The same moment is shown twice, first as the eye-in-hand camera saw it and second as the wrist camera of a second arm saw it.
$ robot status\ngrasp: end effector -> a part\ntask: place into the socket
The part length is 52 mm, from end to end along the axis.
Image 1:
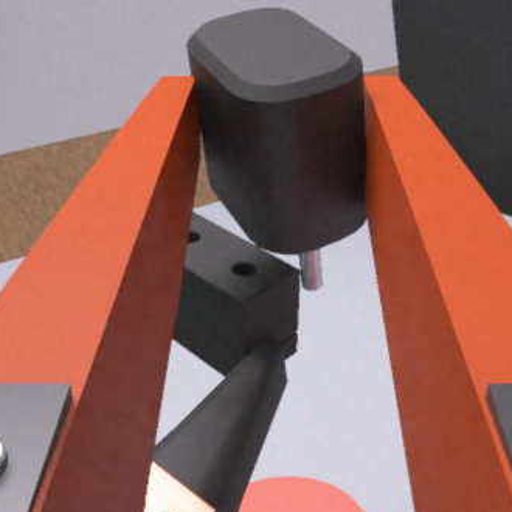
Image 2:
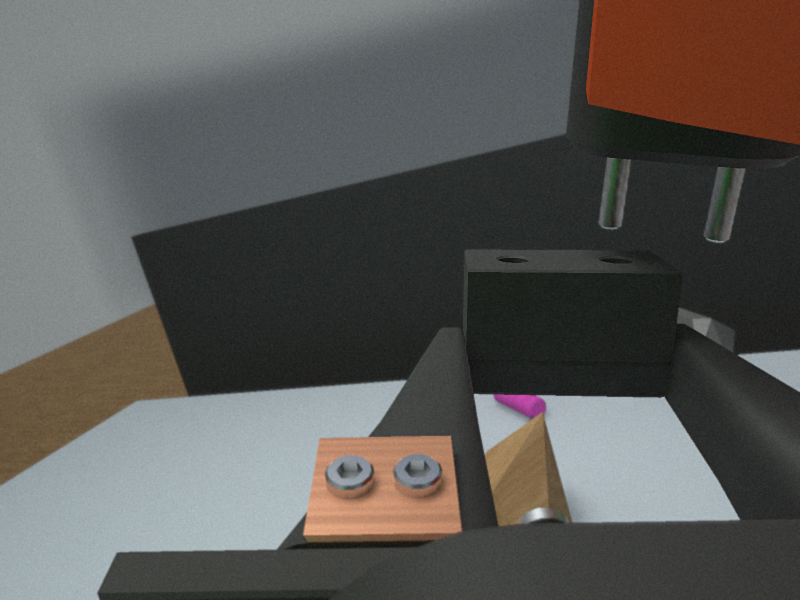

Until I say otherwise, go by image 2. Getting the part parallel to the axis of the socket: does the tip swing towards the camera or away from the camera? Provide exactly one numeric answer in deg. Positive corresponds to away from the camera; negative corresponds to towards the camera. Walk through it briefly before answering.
If it were straight, the part would be seen about 80° from end-on
It's seen about 71° from end-on
Its back end leans 80 - 71 = 9° towards the camera, so its tip points away from the camera
Answer: -9
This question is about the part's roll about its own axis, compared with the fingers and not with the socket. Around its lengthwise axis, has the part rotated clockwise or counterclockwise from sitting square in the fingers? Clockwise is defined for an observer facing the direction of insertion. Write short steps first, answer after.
Across its tip, its midline runs from [598, 225] to [728, 240]
Square in the fingers, that would run from [608, 218] to [721, 249]
So it's rolled about 26° counterclockwise
Answer: counterclockwise
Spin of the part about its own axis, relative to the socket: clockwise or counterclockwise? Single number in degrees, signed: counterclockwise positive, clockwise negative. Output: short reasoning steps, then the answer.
Across its tip, its midline runs from [598, 225] to [728, 240]
Matched to the socket, that would run from [599, 232] to [723, 233]
So it's rolled about 21° clockwise
Answer: -21
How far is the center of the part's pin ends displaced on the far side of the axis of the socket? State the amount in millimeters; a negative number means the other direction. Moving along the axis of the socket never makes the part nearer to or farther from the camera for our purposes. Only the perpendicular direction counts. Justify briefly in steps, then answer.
Image 2: tip at [661, 232], socket at [565, 259]
Image 1: tip at [291, 259], socket at [215, 251]
Let g be the gap along the axis, d the offset away from image 2's camera, and s the offset to the right in image 2
s ≈ 16.8 mm
In image 2 it looks 6.0 mm out along the axis: 0.98 g + 0.21 d - 0.01 s = 6.0
In image 1 it looks 16.4 mm across the axis (right is positive): 0.89 d + 0.45 s = 16.4
Solving: g = 4.2 mm, d = 9.9 mm
Answer: 9.9
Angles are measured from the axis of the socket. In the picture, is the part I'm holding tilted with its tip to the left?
Yes
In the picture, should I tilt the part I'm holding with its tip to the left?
No
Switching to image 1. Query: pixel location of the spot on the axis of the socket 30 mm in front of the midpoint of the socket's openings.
[214, 132]
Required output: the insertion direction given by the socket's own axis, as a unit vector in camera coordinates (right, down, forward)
[-0.03, 0.92, 0.39]
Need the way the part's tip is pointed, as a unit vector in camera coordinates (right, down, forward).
[0.09, 0.86, 0.50]
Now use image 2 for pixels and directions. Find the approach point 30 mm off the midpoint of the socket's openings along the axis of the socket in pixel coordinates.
[576, 90]
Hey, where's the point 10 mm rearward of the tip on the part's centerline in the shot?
[670, 181]
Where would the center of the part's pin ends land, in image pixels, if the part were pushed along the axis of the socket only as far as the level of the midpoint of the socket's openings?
[658, 254]
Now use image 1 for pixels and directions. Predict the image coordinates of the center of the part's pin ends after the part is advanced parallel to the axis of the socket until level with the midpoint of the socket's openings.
[291, 276]
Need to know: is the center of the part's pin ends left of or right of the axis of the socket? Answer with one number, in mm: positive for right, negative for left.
17.0
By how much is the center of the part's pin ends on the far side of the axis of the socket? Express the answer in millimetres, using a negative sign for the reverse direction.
-9.6
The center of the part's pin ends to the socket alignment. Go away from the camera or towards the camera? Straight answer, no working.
away
